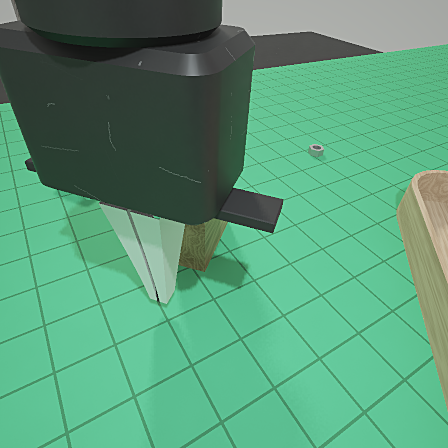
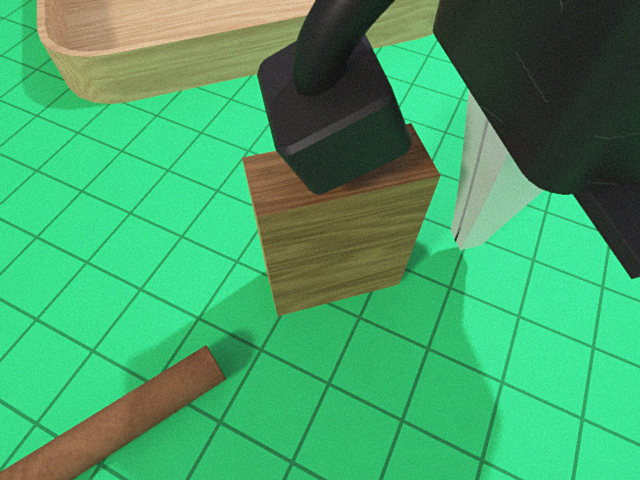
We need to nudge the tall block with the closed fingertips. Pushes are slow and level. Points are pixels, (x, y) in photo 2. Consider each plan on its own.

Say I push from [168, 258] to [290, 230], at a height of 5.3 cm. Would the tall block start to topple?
No.

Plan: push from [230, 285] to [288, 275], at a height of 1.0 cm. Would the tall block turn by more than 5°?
No.

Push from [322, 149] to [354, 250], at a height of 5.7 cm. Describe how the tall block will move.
It starts to tip over.

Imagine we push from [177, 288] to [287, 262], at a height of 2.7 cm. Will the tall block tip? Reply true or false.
false

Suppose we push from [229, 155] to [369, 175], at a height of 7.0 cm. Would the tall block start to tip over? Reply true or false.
true

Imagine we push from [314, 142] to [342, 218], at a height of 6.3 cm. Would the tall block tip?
Yes

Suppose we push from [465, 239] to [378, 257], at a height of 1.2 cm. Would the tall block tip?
No
